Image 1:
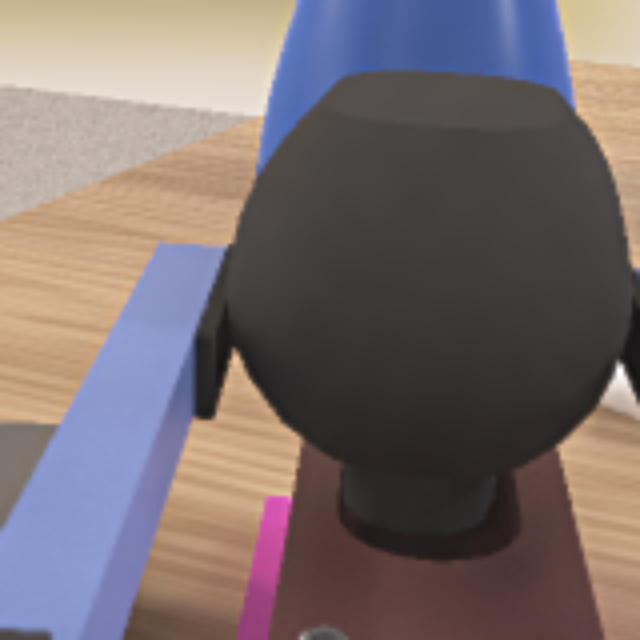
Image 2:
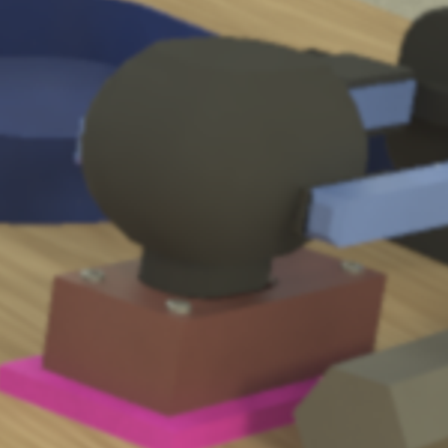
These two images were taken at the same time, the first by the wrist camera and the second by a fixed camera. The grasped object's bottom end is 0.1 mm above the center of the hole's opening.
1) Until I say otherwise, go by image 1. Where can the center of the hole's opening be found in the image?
[428, 490]
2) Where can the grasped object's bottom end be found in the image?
[420, 477]
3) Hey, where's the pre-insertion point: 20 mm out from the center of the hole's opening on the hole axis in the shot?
[439, 329]
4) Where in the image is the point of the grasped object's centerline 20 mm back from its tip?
[430, 319]
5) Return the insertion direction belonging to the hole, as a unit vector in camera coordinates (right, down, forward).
[-0.04, 0.97, 0.22]
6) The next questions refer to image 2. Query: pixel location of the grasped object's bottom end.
[203, 281]
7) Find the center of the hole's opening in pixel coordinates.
[208, 279]
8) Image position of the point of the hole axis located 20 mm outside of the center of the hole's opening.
[223, 183]
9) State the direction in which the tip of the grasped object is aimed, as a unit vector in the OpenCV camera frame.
[-0.12, 0.93, 0.34]
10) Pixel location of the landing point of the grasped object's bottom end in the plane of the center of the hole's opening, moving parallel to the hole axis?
[203, 282]
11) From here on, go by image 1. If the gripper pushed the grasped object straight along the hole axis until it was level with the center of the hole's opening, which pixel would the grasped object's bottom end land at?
[420, 478]
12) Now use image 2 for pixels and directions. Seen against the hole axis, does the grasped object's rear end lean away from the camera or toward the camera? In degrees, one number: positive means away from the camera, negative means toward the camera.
0
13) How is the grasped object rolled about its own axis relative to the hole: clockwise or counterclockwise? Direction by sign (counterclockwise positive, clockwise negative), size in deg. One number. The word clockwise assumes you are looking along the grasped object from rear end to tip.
-5
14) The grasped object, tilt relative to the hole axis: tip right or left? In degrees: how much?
0 degrees
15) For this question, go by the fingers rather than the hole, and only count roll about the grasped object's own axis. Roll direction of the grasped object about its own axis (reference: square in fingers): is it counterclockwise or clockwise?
Clockwise
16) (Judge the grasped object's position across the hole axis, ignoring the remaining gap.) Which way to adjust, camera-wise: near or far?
Far.
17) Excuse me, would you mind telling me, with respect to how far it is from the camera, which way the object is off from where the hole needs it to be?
Too near the camera
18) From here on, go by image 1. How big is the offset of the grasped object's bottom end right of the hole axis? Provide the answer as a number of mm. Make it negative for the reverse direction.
-1
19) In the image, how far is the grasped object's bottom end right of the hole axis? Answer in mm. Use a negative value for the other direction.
-1
